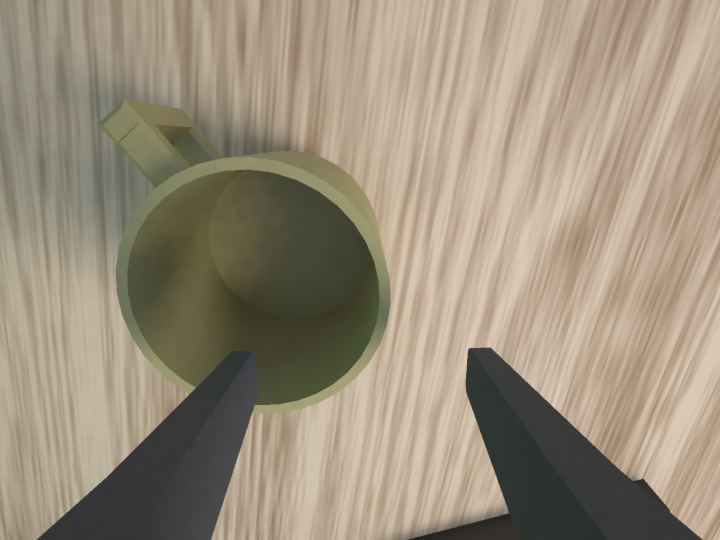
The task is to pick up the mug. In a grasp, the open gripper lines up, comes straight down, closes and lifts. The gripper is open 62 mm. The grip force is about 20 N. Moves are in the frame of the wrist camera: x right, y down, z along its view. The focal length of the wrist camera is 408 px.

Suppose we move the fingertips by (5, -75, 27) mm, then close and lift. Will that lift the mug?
No.

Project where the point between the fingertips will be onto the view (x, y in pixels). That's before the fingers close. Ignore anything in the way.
(375, 144)

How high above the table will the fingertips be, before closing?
43 mm

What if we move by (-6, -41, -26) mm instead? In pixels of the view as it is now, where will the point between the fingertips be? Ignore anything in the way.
(337, 219)

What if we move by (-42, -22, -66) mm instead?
(50, 322)

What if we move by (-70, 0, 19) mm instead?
(156, 355)

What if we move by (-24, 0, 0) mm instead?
(281, 369)

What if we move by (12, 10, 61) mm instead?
(387, 358)

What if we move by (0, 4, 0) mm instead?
(361, 383)

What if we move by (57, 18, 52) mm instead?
(494, 381)
